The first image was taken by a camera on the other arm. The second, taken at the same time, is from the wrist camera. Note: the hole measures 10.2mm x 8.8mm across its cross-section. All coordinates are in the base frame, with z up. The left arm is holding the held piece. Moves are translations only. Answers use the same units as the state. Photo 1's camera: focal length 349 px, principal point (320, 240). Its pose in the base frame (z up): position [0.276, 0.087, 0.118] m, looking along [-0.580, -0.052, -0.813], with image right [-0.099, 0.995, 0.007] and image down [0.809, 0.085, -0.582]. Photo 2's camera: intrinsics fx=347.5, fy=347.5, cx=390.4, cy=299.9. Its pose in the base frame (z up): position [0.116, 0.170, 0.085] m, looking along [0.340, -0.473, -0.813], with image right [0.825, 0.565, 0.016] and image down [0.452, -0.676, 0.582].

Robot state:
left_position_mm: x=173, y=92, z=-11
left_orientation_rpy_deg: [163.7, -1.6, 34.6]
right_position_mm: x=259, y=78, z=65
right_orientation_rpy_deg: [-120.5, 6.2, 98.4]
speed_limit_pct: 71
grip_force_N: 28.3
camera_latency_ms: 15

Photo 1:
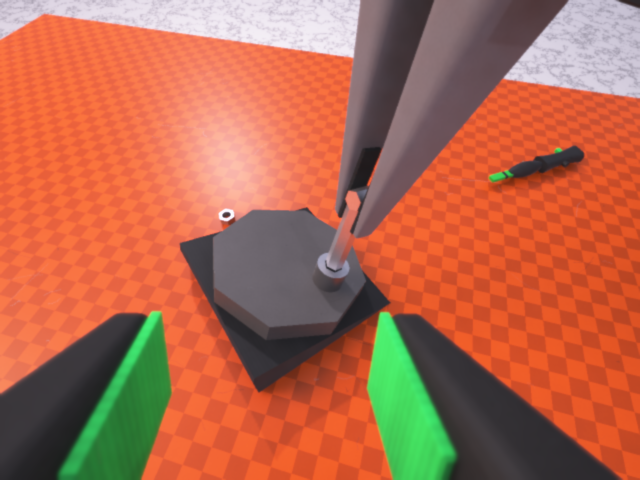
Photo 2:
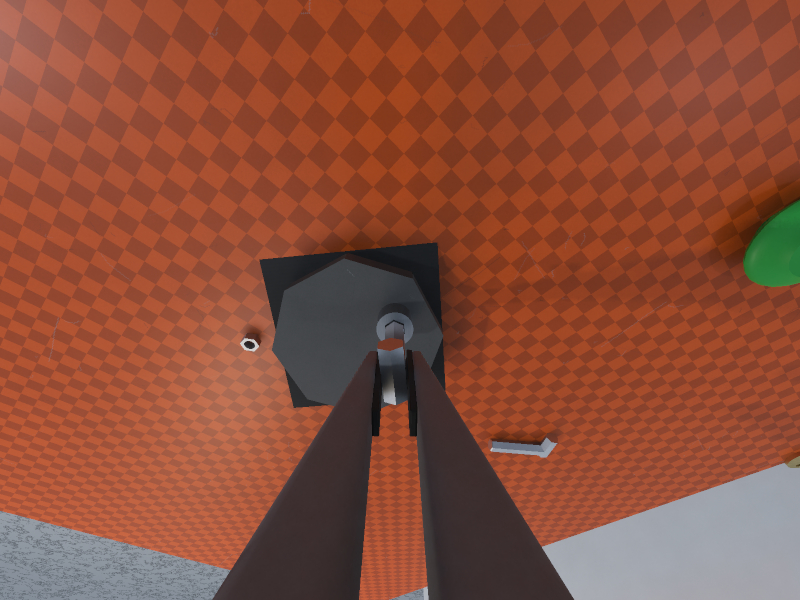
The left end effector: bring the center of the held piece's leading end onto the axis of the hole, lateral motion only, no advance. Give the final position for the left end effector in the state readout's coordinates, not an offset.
x=173, y=92, z=-11
